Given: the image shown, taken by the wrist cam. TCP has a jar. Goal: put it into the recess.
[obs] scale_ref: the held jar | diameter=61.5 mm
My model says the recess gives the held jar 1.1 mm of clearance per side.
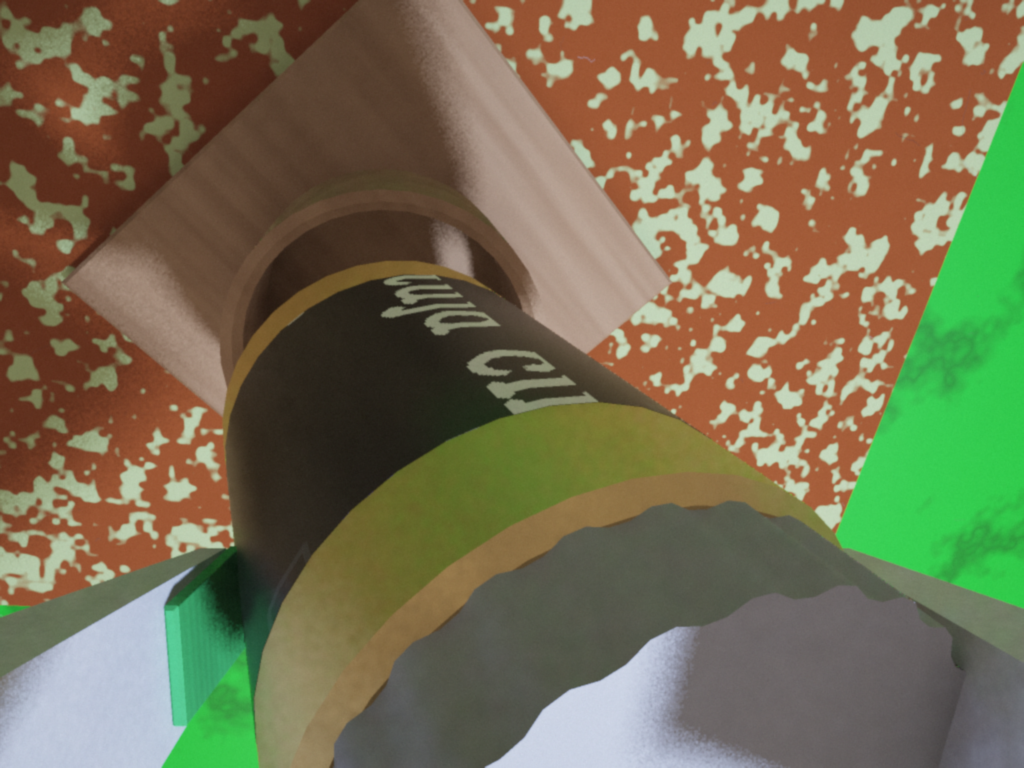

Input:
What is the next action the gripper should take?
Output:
Swing the jar's rear end 13° to the left, pivoting on its leading end. Shift the jar 3.0 mm nearer to the camera. Then push it straight in.
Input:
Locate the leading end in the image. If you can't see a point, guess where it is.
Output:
[393, 416]
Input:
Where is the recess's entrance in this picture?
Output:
[390, 354]
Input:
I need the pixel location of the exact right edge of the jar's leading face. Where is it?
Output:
[529, 397]
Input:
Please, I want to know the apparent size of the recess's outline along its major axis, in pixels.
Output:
287 px
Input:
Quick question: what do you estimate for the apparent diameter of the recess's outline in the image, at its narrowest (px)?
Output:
266 px
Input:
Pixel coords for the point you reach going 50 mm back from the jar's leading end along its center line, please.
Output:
[483, 559]
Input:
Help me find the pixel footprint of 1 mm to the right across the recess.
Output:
4.5
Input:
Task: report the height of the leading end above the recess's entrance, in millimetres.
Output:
27.3 mm
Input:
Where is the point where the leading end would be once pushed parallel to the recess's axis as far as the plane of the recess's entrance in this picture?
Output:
[391, 367]
